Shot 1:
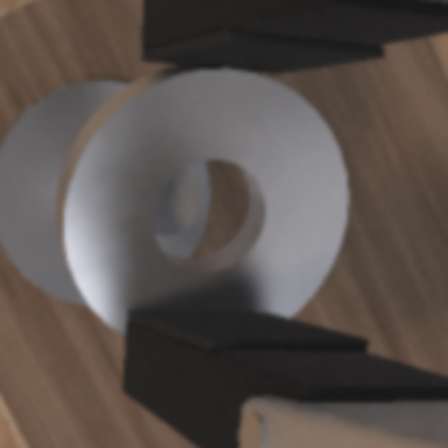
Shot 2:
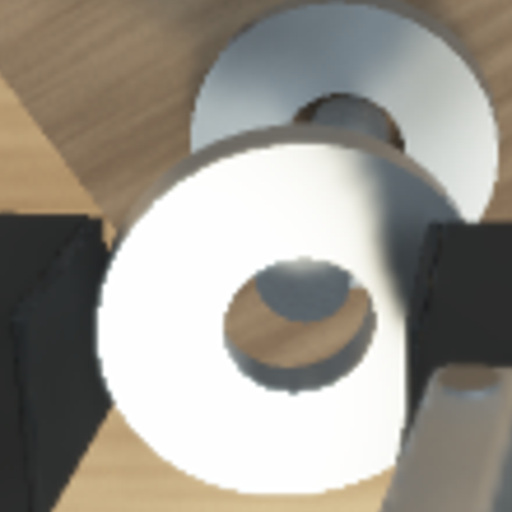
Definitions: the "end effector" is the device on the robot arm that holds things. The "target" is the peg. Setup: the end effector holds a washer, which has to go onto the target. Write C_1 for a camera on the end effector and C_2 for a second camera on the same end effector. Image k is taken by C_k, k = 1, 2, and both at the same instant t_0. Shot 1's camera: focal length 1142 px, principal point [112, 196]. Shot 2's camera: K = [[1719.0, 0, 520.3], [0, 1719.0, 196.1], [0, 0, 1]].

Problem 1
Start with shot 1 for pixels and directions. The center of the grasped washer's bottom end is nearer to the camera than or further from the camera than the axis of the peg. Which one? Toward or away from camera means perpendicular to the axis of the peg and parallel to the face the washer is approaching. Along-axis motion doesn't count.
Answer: further
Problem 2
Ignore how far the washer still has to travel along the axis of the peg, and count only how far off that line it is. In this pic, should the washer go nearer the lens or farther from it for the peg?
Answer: Nearer
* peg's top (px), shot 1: [166, 199]
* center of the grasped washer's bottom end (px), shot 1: [196, 204]
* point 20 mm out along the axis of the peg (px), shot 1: [217, 204]
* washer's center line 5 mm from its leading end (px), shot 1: [208, 215]
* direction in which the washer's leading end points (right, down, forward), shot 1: [-0.24, -0.27, 0.93]
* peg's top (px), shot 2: [302, 279]
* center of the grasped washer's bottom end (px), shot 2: [293, 300]
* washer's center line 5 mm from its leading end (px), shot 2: [299, 323]
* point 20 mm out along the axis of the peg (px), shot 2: [271, 377]
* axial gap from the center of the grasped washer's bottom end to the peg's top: 7.7 mm
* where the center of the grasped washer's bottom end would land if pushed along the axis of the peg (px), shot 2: [305, 265]
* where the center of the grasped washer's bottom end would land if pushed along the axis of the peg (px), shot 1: [177, 202]
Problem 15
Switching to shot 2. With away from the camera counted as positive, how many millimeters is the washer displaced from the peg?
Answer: -1.6 mm
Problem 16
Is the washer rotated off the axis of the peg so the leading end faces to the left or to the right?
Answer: left
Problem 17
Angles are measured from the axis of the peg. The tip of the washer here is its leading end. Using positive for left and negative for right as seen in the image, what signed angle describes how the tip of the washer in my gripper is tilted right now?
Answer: 13.7°
